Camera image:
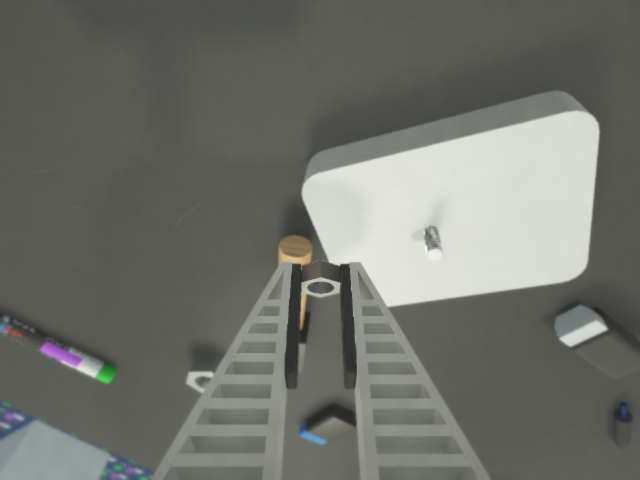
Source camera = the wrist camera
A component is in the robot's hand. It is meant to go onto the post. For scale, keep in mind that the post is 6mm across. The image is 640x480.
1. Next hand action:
Swing the component's back end 3° left and 18° towards the camera, pivoting on its leading end. Shift the component 34 mm right and 32 mm away from the camera. Then guide it straight on.

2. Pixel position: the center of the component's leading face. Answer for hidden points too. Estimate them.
(320, 270)

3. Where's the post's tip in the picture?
(435, 255)

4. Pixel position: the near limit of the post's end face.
(435, 249)

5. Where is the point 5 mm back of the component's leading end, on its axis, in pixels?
(320, 287)

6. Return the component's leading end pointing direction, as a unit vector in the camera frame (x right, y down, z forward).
[0.00, -0.83, 0.55]

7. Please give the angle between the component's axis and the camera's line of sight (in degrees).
61°

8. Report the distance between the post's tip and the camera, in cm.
15.4 cm

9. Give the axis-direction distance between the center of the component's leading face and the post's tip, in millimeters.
40 mm

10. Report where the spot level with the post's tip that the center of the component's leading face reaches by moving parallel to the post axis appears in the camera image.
(333, 187)

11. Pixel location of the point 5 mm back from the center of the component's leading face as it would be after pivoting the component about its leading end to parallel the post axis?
(318, 283)
